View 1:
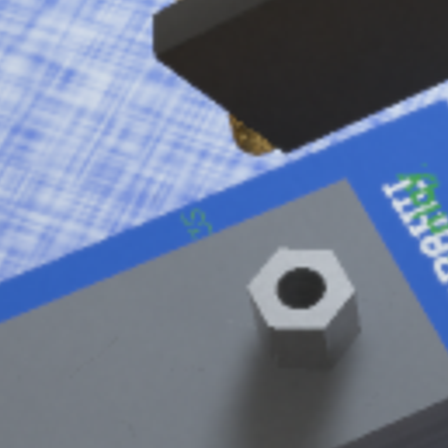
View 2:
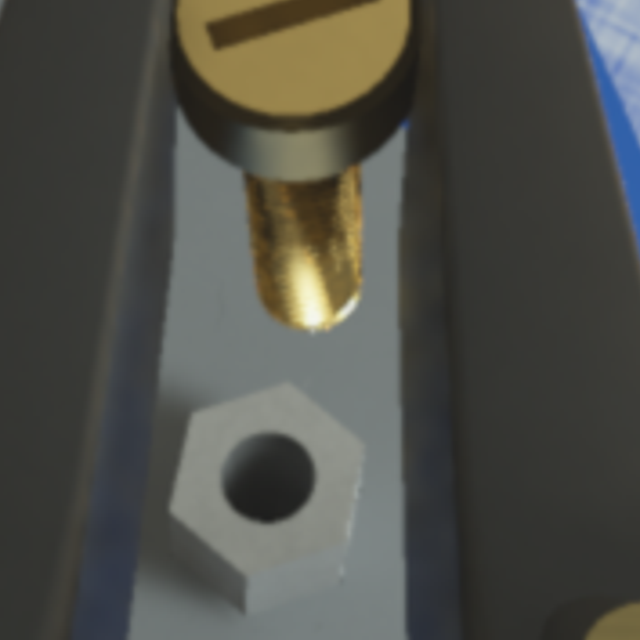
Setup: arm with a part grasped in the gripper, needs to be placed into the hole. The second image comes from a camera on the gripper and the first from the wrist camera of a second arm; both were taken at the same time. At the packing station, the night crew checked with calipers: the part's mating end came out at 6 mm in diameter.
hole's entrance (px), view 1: (301, 288)
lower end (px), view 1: (258, 135)
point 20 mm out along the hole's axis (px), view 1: (283, 194)
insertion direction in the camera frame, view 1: [-0.01, 0.47, 0.88]
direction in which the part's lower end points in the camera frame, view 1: [-0.02, 0.43, 0.90]
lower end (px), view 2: (308, 283)
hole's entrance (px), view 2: (268, 477)
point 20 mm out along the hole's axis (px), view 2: (272, 369)
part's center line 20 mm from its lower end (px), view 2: (299, 124)
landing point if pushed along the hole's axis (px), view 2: (296, 452)
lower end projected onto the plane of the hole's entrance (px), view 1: (286, 277)
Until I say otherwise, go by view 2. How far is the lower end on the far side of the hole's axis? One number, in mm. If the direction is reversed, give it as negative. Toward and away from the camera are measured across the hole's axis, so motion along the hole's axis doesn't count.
1.7
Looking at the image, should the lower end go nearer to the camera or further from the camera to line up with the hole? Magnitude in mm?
nearer, 1.7 mm
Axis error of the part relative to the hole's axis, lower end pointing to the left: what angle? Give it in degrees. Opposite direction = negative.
-3
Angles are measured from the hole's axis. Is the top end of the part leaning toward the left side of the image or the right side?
Left side
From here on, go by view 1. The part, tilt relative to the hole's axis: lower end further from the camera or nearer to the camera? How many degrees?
Can't tell exactly from this view: probably between 1° nearer and 28° further. I'd look again from closer, or from another side.
